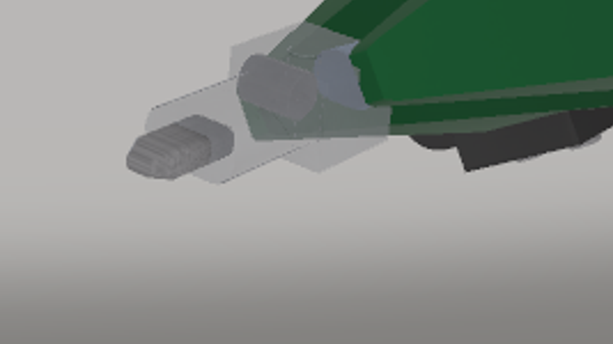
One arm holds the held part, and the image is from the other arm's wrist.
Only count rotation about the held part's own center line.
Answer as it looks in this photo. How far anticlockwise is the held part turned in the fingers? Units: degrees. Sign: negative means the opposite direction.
-31
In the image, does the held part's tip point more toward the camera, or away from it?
Toward
